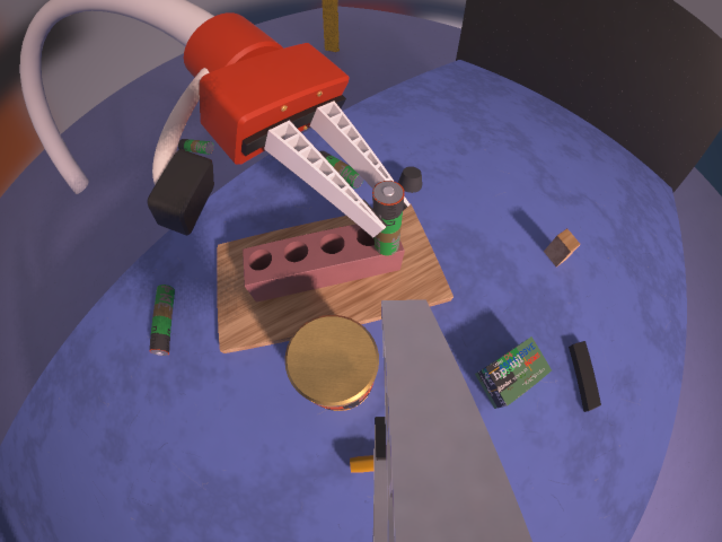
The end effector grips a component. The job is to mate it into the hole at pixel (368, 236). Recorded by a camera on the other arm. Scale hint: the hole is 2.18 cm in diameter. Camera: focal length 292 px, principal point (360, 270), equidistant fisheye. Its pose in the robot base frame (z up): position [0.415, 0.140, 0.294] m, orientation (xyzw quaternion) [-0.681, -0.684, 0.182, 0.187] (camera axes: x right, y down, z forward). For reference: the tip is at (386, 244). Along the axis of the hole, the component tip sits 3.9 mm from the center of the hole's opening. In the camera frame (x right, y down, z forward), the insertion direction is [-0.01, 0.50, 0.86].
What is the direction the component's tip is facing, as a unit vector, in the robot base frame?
[-0.10, 0.07, -0.99]

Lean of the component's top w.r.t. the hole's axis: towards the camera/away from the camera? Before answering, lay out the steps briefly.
Tip at (386, 244)
50 mm back along its center line: (387, 210)
If it were straight, that would be at (392, 204)
The difference has a component of 5.7 px towards the camera
At about 1.03 px/mm, that's 5.7 / 1.03 = 5.5 mm
Its top leans asin(5.5 / 50) = 6° that way, so its tip points away from the camera
Answer: towards

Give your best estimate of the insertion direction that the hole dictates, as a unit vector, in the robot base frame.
[0.00, 0.00, -1.00]

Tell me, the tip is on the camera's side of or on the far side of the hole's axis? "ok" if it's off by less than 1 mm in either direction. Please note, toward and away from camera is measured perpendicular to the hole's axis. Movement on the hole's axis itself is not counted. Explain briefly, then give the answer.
Tip at (386, 244), hole at (368, 236)
Gap along the axis ≈ 3.9 mm
Pushed straight in, it lands at (386, 247)
Its miss has a component of 9.7 px towards the camera
Scale that way ≈ 0.93 px/mm
Offset = 9.7 / 0.93 = 10.4 mm
Answer: camera's side

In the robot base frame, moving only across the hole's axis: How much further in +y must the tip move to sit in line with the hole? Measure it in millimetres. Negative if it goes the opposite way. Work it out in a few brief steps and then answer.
Move right ≈ -16.5 mm, along [0.10, 0.99, 0.00]
Move away from the camera ≈ 10.4 mm, along [-0.99, 0.10, 0.00]
y: -16.5 × 0.99 + 10.4 × 0.1 = -15.3 mm
Answer: -15.3

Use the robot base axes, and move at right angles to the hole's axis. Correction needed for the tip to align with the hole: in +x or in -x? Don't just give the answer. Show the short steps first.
Move right ≈ -16.5 mm, along [0.10, 0.99, 0.00]
Move away from the camera ≈ 10.4 mm, along [-0.99, 0.10, 0.00]
x: -16.5 × 0.1 + 10.4 × -0.99 = -11.9 mm
Answer: -x
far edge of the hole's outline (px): (369, 226)
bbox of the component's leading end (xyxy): [374, 234, 399, 255]
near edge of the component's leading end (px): (386, 255)
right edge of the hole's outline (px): (380, 237)
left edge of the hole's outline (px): (356, 235)
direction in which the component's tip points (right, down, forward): [0.06, 0.41, 0.91]
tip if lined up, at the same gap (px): (368, 233)
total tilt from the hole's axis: 7°
